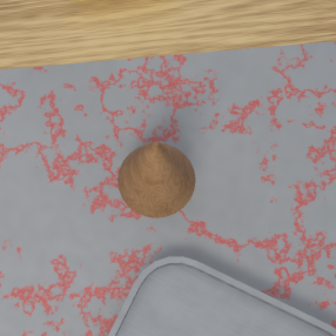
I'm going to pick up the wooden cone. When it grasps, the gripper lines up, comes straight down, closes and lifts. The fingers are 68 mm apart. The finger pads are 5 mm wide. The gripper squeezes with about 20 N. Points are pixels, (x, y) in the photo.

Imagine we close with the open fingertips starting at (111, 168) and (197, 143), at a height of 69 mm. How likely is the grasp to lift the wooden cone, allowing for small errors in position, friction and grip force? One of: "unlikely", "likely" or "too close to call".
likely
